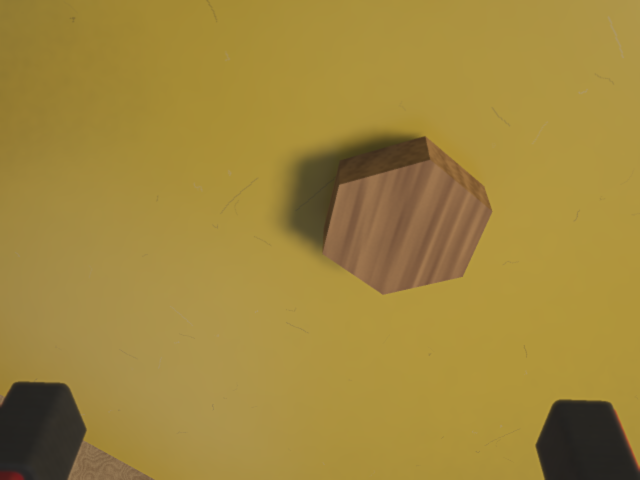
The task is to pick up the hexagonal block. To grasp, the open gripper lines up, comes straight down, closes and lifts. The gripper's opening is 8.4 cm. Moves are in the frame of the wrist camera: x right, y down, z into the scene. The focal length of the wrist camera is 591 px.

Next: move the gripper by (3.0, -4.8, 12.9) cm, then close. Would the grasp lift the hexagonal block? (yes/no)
yes

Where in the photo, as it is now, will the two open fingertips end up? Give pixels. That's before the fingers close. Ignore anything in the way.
(284, 197) and (495, 203)
